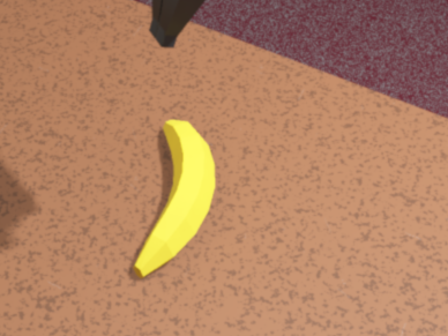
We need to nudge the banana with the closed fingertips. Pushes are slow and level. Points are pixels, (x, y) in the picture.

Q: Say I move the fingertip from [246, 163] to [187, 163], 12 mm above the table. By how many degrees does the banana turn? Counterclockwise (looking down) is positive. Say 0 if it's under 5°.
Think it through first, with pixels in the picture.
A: In the picture, it goes mostly left.
The center of mass is at [184, 186].
The push's line passes above the center of mass.
Pushing left, above the center of mass, turns it counterclockwise.
Answer: 18
